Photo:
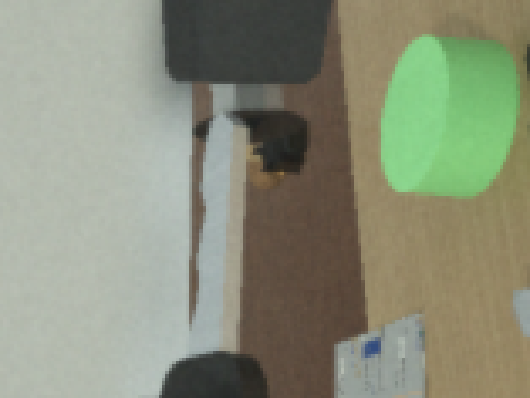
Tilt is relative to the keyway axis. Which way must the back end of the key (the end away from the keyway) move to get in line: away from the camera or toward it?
Away from the camera
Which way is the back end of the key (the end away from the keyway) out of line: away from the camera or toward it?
Toward it
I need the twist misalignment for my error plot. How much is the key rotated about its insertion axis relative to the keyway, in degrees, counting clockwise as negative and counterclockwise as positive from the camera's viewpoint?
-15°
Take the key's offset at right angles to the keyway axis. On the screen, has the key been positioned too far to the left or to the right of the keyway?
It has been positioned too far to the left.
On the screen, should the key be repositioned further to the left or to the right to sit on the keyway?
It should be repositioned further to the right.
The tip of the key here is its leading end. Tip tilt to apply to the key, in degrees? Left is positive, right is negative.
+6°
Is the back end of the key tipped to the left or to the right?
left
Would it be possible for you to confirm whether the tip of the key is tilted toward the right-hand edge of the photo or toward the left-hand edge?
It is tilted toward the right-hand edge.
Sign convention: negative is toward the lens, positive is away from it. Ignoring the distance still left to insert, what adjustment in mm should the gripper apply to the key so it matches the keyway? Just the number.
6.1
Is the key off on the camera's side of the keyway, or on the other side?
the camera's side
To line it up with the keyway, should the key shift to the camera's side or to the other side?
the other side
